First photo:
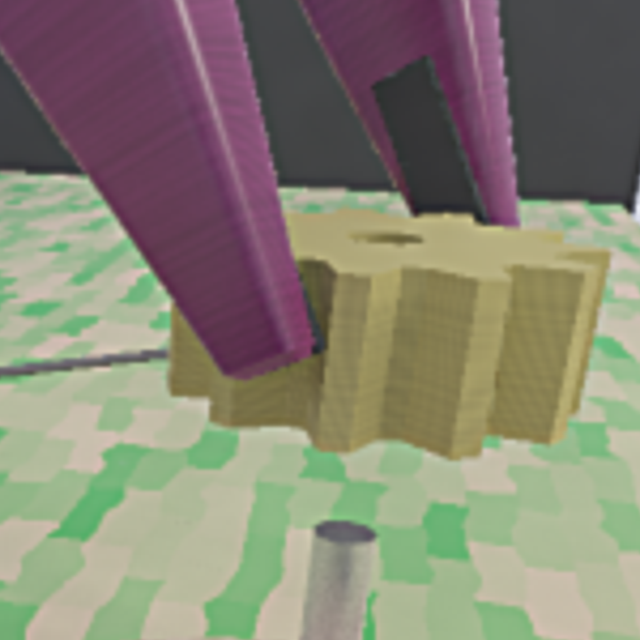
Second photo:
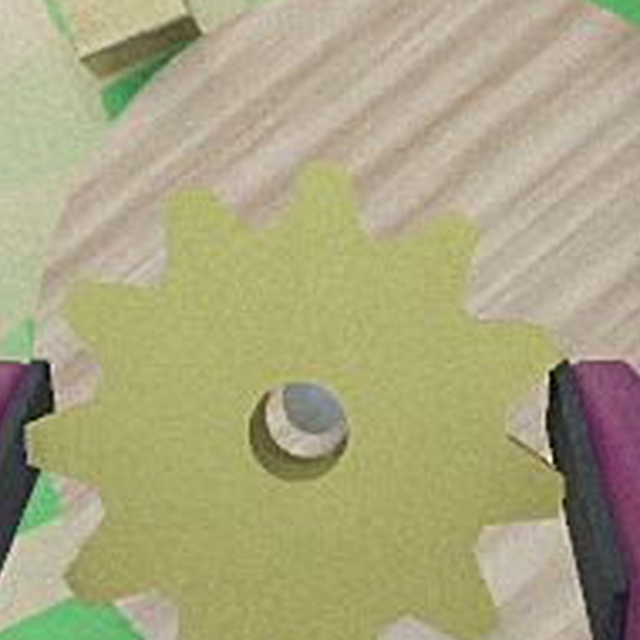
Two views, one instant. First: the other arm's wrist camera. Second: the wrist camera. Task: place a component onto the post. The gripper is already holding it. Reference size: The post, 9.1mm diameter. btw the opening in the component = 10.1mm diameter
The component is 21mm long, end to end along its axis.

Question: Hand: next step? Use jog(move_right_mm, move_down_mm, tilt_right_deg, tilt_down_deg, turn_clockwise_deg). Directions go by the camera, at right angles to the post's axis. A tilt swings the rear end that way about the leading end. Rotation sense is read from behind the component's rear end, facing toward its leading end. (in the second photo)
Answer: jog(-0.1, 0.1, 0, 0, 0)
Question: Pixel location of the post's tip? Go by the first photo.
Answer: x=344, y=532
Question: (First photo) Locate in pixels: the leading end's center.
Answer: x=364, y=392
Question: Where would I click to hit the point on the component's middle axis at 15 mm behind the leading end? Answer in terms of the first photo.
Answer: x=378, y=285
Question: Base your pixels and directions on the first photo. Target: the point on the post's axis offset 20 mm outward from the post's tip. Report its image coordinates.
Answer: x=362, y=400
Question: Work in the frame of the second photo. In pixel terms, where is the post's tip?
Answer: x=315, y=400
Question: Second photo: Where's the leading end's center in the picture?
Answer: x=308, y=413
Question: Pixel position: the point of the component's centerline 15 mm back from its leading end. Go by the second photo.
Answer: x=301, y=426
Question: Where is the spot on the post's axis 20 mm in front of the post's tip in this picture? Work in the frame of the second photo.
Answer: x=308, y=413
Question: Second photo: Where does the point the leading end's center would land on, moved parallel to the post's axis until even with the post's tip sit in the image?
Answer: x=316, y=399
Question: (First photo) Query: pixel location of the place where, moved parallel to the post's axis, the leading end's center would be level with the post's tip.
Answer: x=345, y=532
